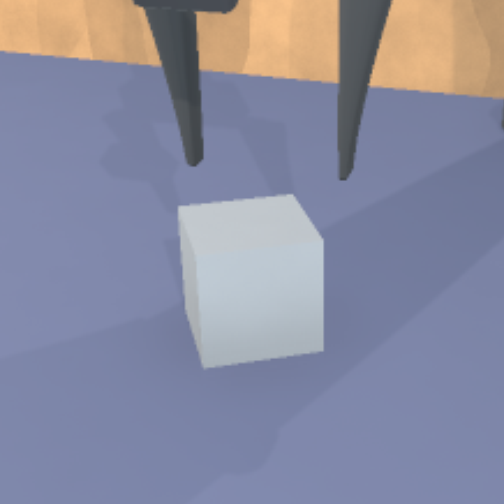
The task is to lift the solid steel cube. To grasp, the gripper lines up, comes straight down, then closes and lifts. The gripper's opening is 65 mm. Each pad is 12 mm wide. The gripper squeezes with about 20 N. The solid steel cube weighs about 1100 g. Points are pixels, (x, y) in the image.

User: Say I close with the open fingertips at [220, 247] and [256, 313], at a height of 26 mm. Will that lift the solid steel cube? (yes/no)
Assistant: yes
